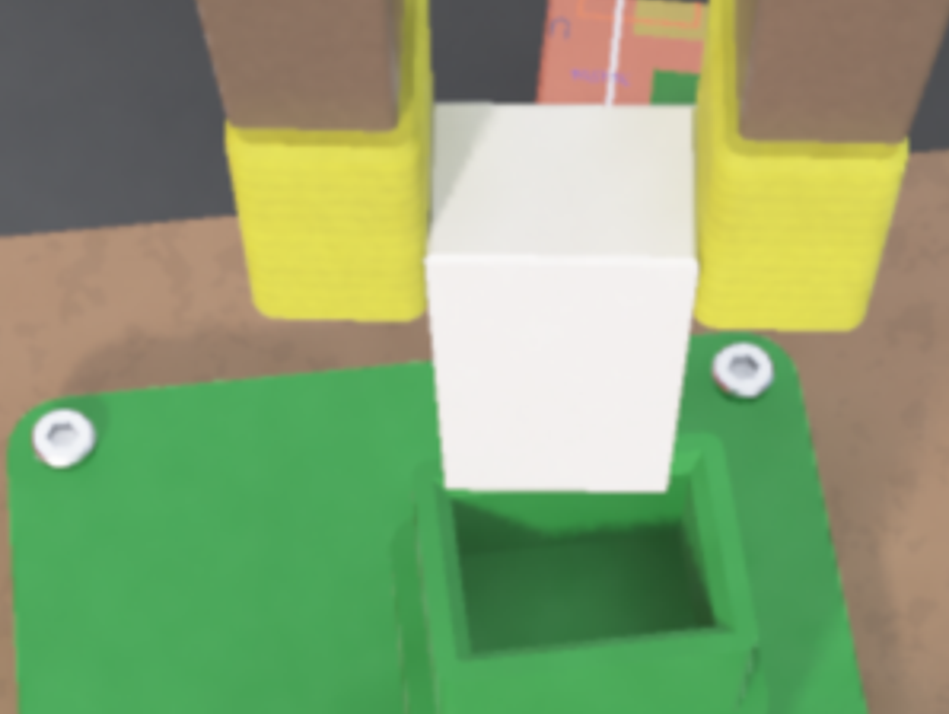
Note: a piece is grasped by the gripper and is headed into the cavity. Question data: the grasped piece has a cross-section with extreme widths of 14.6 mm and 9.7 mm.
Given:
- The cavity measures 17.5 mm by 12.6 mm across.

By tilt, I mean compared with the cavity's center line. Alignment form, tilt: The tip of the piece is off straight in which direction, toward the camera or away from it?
The tip is off straight by 7° away from the camera.
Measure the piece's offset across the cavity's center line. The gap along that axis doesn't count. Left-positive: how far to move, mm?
-2.4 mm
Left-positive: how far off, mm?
2.4 mm
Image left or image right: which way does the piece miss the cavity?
Image left
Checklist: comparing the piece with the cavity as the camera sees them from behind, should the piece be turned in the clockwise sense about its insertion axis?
No
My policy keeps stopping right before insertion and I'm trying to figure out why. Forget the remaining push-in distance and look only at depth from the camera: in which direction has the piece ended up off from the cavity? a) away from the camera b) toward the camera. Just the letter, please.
a
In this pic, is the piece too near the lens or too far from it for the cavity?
Too far
